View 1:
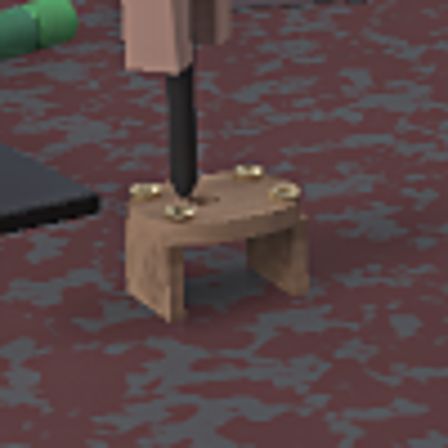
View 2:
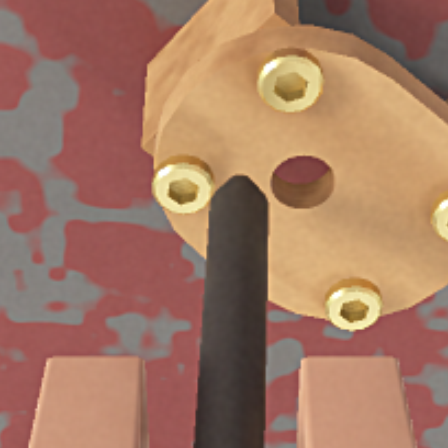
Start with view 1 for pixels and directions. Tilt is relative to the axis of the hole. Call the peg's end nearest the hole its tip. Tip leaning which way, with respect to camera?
Away from the camera.

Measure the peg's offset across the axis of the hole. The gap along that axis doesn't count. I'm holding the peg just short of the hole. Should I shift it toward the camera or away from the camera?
I should shift it away from the camera.

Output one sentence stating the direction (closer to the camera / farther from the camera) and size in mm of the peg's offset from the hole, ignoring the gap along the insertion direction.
The peg is 5 mm closer to the camera.

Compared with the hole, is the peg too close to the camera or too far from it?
Too close

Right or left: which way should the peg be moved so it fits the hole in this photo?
right
